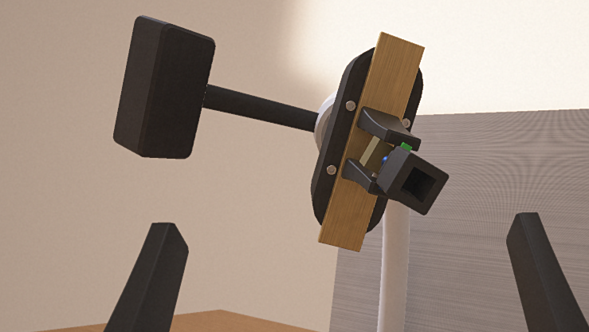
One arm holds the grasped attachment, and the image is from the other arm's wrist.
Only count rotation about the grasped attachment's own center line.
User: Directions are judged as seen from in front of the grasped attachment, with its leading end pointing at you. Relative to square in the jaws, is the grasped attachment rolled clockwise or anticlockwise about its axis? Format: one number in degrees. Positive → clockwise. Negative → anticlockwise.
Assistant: 13

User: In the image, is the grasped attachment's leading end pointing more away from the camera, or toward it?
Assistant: toward
